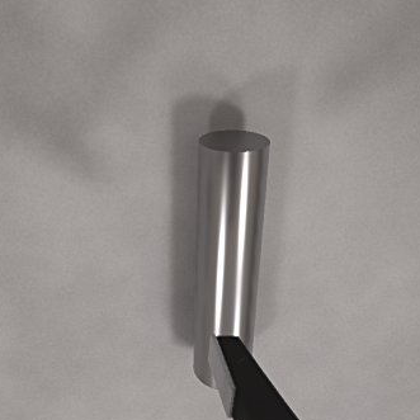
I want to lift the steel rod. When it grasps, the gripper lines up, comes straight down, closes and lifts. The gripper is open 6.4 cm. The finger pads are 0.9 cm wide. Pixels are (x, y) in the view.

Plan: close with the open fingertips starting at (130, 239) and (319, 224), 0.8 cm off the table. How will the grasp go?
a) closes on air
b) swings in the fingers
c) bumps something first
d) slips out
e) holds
e
